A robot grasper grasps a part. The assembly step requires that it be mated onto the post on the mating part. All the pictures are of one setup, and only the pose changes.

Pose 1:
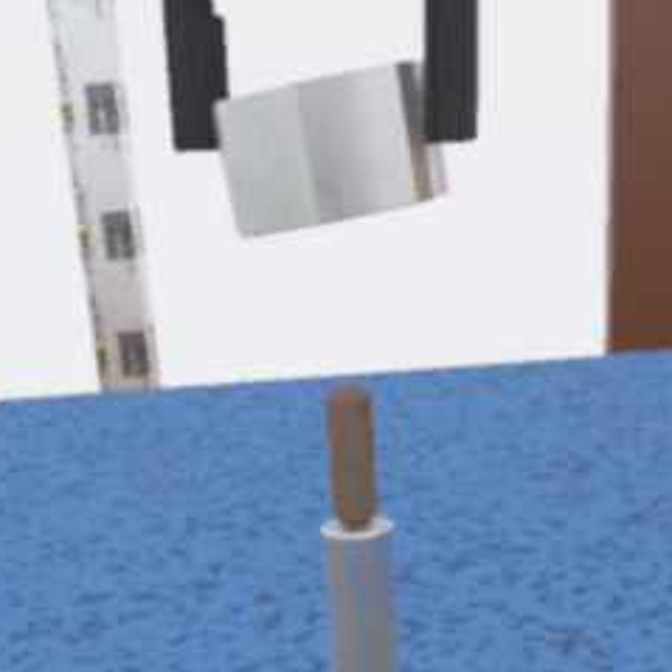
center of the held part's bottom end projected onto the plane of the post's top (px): (351, 381)

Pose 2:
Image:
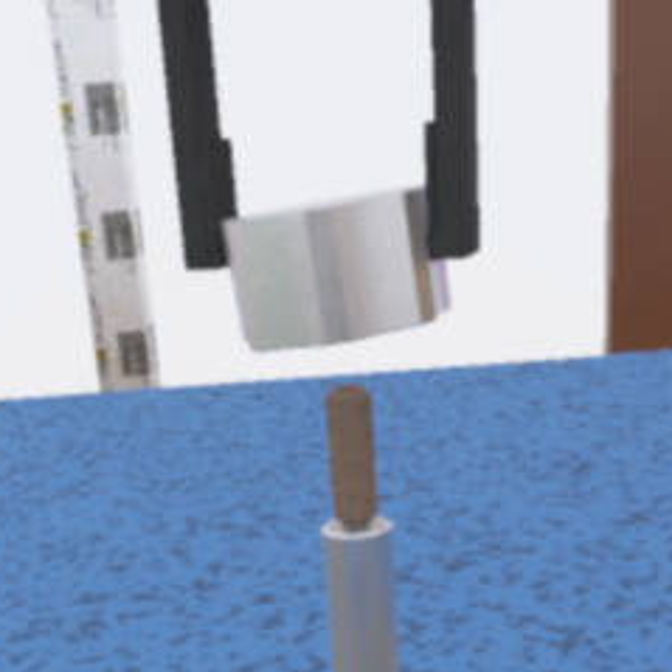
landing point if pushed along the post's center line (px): (349, 384)

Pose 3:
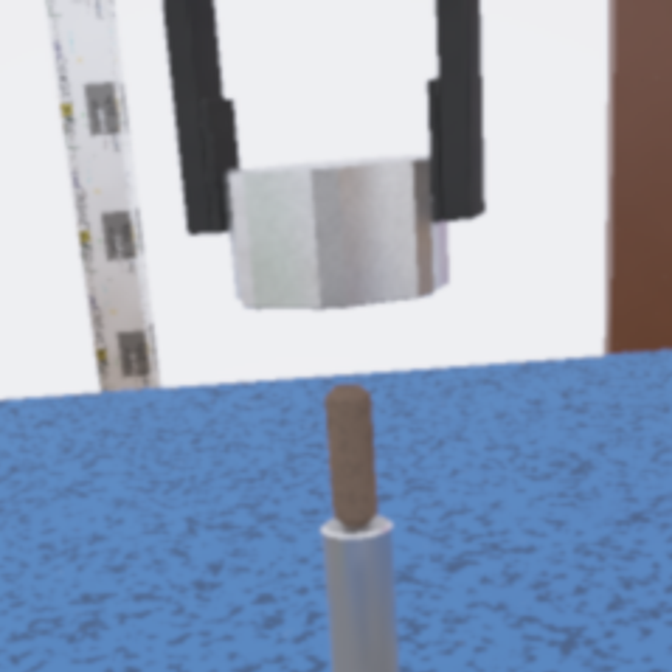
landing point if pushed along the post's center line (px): (347, 385)

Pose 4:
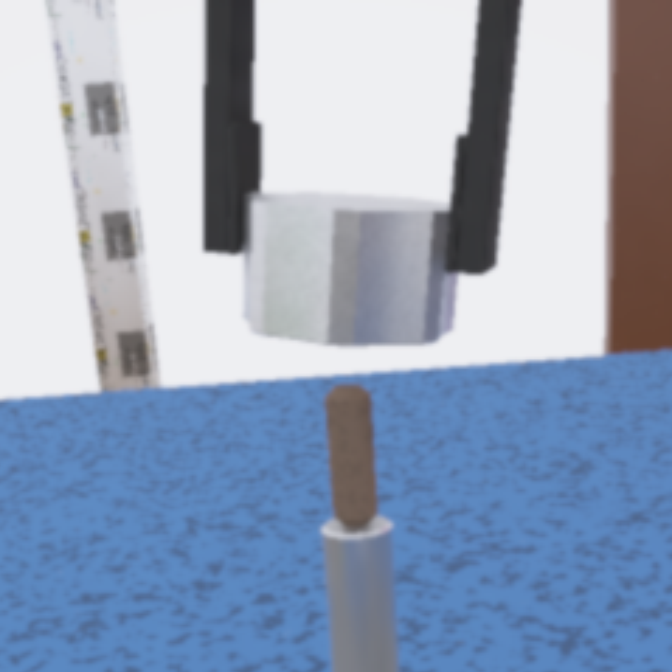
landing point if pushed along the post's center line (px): (350, 383)
